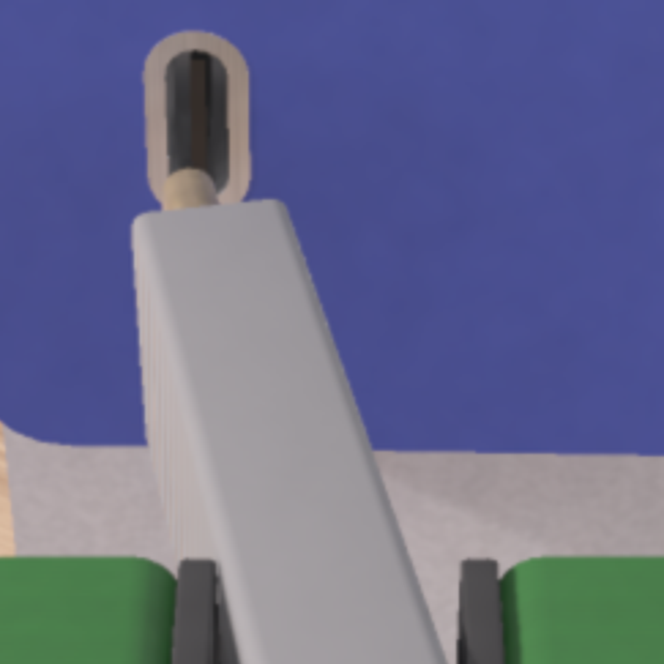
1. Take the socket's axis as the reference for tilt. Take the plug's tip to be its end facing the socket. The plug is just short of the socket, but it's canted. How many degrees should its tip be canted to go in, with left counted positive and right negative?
-11°
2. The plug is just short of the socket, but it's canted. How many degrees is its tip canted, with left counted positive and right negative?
+11°
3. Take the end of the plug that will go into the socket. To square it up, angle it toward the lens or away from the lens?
Toward the lens
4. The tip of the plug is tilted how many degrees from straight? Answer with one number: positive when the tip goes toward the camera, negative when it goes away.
-7°
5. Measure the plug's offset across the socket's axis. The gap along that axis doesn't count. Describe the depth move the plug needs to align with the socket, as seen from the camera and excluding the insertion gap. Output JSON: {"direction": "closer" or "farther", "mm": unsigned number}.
{"direction": "closer", "mm": 2}
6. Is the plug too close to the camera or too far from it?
Too far
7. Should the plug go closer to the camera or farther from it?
Closer
